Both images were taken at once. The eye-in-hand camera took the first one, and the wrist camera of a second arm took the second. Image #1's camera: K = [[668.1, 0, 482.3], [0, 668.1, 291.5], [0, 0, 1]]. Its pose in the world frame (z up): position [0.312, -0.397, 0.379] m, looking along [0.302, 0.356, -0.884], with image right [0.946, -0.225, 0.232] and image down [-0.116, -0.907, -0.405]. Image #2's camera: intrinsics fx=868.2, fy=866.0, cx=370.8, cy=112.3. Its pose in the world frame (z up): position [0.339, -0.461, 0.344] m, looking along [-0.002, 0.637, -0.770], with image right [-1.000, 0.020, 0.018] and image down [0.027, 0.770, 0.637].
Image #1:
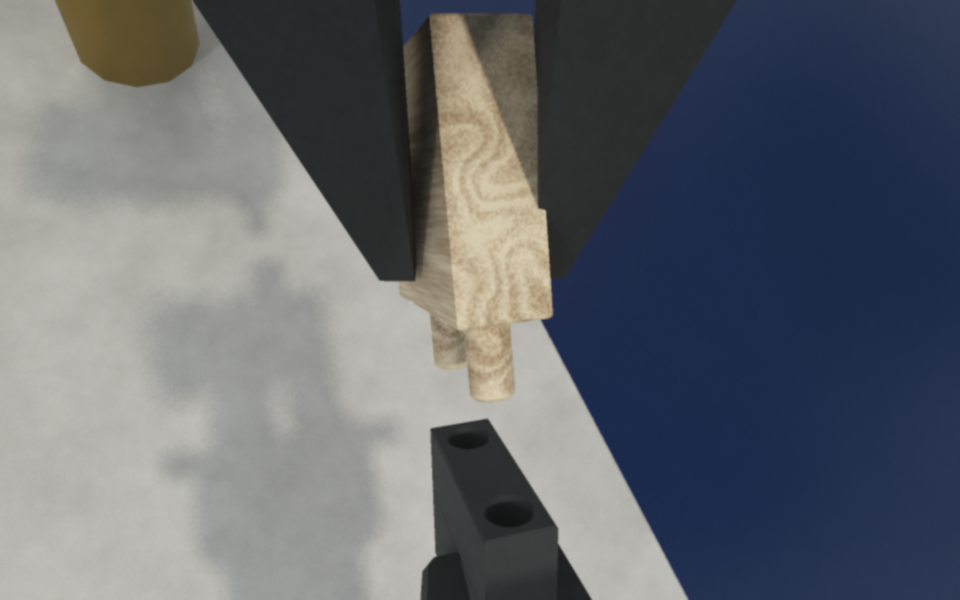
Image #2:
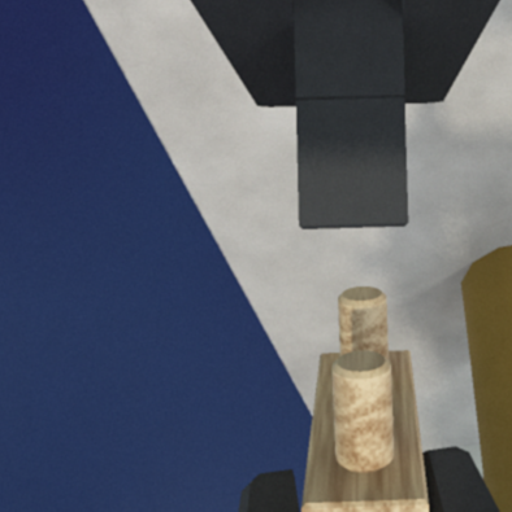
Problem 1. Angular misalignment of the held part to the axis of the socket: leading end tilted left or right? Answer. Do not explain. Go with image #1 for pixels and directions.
right
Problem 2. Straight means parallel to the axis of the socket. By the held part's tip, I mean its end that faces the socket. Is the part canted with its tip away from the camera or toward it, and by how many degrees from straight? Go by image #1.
Tip toward the camera, 11°
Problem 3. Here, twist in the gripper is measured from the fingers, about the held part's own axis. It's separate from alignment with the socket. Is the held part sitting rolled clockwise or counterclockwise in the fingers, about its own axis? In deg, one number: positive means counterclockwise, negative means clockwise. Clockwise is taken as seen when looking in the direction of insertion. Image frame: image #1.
+17
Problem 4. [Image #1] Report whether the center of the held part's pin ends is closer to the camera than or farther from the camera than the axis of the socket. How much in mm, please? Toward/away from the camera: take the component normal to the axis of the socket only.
farther, 5.2 mm
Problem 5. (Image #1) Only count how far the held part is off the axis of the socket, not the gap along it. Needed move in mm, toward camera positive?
5.2 mm
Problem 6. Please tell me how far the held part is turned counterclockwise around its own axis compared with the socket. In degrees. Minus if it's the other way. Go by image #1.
+1
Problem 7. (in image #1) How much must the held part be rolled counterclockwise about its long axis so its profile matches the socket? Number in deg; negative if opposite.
-1
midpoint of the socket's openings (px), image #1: (486, 470)
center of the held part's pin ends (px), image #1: (471, 379)
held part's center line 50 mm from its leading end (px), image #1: (443, 61)
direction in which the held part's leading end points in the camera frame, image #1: [0.08, 0.99, 0.15]
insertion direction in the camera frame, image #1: [0.01, 0.94, 0.33]
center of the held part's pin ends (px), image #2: (361, 323)
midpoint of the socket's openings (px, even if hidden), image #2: (353, 216)
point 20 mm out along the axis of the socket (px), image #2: (357, 384)
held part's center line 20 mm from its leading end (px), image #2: (367, 469)
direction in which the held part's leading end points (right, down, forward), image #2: [-0.03, -0.99, -0.16]
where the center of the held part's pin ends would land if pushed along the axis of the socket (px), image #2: (358, 213)
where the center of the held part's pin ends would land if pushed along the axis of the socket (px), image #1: (472, 453)
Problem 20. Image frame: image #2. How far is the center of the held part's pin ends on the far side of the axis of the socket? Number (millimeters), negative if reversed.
+5.6
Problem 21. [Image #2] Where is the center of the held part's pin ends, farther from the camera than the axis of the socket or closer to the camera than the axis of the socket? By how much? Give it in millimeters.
farther, 5.6 mm
